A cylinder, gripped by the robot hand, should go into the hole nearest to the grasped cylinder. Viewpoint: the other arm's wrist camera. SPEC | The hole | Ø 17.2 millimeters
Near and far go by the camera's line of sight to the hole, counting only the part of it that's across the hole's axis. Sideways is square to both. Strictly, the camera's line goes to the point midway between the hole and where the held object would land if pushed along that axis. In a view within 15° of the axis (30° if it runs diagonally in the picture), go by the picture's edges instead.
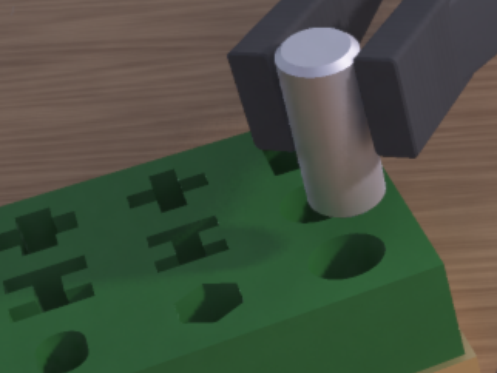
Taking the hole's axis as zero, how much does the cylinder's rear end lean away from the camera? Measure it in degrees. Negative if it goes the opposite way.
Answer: -7.7
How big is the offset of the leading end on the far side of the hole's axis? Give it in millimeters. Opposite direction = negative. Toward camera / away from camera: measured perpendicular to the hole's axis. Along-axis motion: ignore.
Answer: 6
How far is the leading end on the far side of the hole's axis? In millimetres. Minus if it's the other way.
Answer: 6
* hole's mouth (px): (346,256)
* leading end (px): (347,196)
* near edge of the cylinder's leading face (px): (353,216)
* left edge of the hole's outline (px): (307,266)
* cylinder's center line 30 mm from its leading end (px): (324,86)
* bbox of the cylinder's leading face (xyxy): [315, 176, 379, 217]
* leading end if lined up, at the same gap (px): (334,214)
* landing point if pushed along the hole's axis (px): (359,238)
